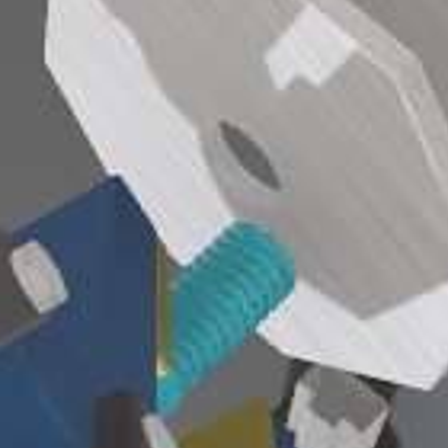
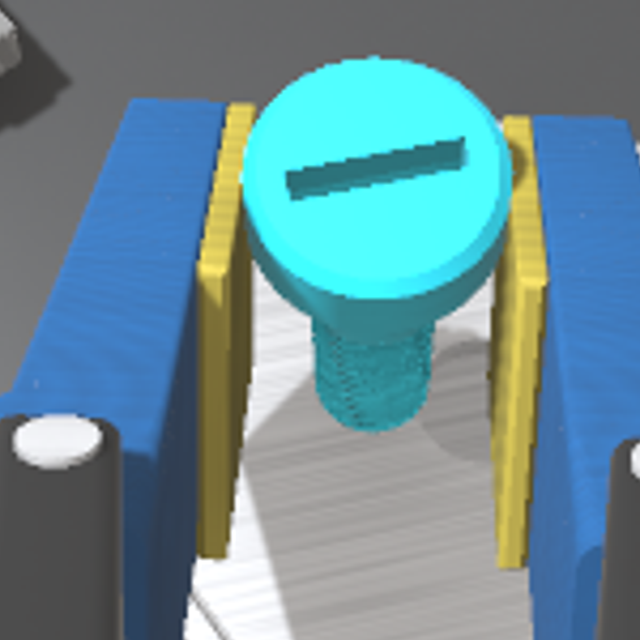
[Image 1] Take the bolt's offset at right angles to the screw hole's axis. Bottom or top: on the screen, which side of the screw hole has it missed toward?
bottom
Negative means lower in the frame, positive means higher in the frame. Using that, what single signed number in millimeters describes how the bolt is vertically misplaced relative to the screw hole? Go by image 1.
-9 mm
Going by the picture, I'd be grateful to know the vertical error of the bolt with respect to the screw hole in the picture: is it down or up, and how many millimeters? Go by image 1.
Down, 9 mm
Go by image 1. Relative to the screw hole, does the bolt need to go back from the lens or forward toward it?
Forward toward the lens, 4 mm.
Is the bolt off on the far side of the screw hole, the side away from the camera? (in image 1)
Yes
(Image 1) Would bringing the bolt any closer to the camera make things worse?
No
